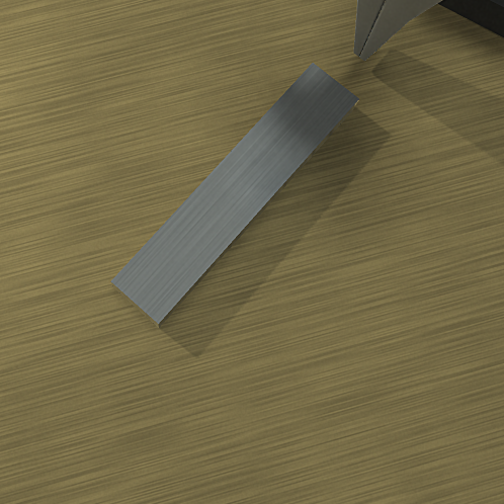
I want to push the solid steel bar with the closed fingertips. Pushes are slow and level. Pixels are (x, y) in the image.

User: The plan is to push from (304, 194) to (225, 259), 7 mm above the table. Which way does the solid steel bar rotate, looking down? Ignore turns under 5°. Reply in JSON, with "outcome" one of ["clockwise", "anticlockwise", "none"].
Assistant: {"outcome": "none"}
